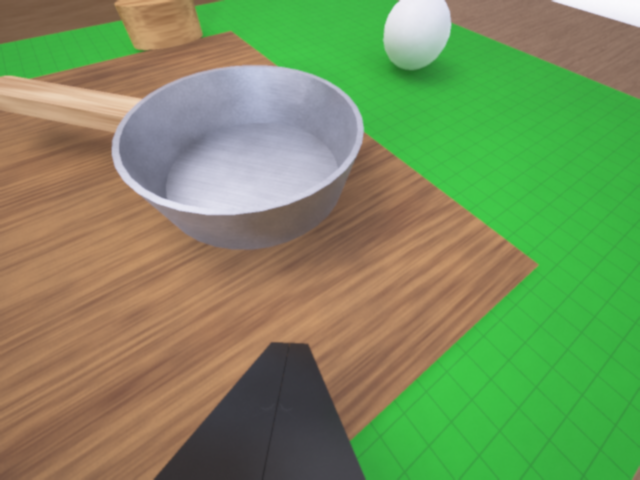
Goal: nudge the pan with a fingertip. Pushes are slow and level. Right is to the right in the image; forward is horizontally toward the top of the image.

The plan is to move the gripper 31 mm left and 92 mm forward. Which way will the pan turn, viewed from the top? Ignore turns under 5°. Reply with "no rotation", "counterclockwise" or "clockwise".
no rotation

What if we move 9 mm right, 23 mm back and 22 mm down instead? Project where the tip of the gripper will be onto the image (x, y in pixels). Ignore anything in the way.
(312, 424)
